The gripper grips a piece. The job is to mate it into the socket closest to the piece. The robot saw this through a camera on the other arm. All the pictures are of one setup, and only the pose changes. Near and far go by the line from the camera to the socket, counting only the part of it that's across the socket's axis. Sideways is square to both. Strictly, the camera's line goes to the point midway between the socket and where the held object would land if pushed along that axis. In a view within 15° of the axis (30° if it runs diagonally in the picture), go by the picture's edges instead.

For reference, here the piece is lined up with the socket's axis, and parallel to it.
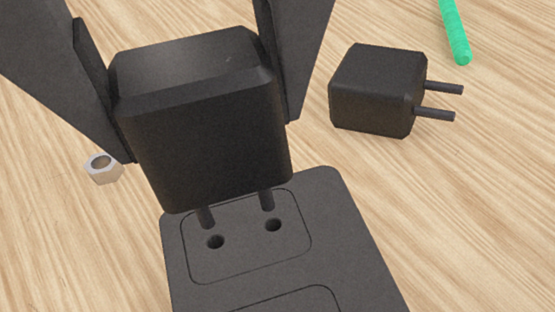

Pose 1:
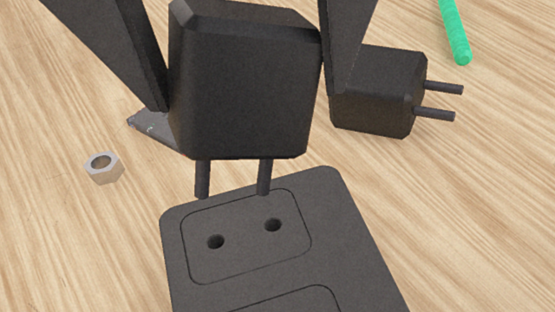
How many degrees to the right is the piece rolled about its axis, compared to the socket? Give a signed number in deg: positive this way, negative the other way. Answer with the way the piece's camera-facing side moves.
+4
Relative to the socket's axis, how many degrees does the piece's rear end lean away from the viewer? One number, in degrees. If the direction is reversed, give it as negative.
+10
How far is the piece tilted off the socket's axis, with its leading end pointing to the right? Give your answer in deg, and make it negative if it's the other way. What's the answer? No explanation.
-20
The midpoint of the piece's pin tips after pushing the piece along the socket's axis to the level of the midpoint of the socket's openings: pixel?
(240, 219)
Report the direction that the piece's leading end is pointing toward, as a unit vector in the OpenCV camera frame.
[-0.21, 0.79, 0.57]
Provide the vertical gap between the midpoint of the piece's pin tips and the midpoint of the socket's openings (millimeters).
11.9

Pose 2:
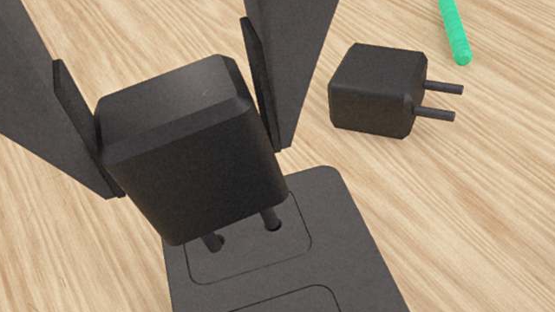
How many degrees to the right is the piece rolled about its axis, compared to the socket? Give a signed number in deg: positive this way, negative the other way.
+2
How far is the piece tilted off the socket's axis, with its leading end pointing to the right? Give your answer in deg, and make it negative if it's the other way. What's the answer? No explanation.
+7
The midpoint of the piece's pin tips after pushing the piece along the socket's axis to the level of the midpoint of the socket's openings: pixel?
(246, 242)
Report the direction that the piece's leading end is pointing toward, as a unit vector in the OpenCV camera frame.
[0.16, 0.57, 0.80]
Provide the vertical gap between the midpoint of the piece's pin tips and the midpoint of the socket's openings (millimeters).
3.1

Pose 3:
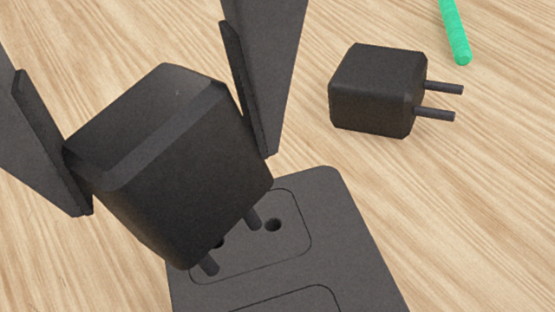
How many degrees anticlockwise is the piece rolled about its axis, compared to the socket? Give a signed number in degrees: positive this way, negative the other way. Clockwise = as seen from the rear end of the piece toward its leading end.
+31
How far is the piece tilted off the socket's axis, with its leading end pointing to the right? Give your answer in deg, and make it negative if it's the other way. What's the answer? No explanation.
+10
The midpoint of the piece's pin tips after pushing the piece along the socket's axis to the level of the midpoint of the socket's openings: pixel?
(238, 255)
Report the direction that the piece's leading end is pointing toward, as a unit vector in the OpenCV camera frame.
[0.21, 0.56, 0.80]
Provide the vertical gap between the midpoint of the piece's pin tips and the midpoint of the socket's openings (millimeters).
3.9

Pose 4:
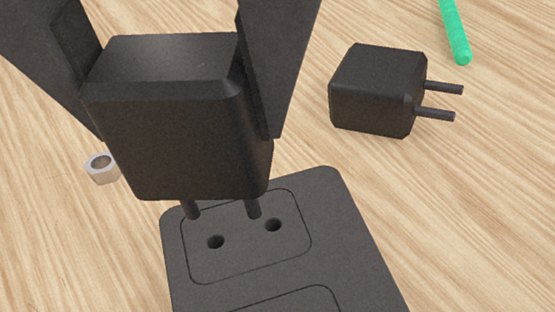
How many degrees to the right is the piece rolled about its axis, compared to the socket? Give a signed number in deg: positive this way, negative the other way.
-21
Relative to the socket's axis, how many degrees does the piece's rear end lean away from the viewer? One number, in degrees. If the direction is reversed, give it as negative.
0
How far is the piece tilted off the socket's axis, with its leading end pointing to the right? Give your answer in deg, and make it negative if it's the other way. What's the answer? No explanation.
0
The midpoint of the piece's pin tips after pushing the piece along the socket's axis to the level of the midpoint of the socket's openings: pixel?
(231, 234)
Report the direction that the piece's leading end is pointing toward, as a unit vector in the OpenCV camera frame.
[0.04, 0.61, 0.79]
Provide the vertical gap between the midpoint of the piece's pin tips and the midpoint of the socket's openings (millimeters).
9.5

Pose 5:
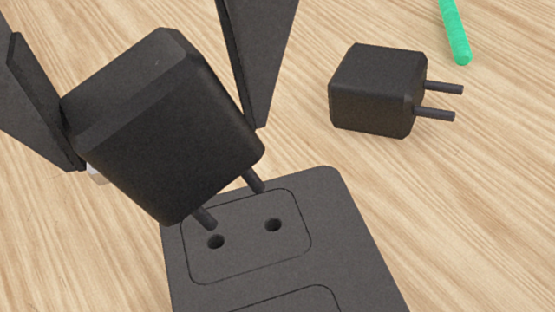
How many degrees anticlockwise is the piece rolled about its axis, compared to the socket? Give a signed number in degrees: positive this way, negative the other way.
+14
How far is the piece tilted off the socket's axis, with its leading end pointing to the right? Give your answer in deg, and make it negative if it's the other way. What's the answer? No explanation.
+17
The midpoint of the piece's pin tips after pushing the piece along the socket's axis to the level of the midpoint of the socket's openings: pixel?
(240, 220)
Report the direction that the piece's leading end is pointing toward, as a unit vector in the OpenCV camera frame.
[0.31, 0.50, 0.81]
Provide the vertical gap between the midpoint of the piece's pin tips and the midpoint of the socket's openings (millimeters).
6.5

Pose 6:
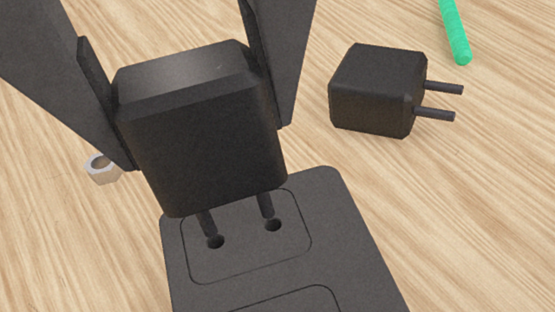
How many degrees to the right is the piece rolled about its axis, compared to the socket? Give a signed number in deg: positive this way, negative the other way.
0
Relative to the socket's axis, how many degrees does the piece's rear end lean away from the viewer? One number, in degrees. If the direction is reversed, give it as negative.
+6
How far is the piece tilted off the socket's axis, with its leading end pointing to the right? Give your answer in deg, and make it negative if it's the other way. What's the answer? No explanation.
+2
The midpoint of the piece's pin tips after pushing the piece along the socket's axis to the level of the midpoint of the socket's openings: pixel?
(242, 228)
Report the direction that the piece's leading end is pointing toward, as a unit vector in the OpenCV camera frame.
[0.11, 0.67, 0.74]
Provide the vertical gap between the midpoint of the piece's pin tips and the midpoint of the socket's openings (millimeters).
2.2

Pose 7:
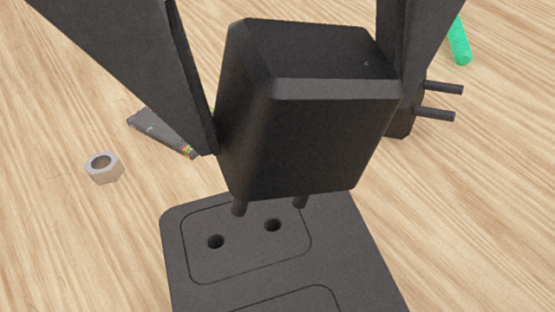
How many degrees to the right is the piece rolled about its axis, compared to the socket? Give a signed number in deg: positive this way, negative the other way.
+5
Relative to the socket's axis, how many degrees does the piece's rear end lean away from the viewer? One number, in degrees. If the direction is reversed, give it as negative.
-8
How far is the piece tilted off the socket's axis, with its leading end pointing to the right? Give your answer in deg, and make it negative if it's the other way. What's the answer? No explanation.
-21
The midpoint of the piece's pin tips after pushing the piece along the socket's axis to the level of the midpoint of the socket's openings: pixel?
(277, 240)
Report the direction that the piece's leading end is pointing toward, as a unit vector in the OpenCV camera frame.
[-0.34, 0.57, 0.75]
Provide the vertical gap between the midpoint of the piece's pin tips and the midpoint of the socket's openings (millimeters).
15.2
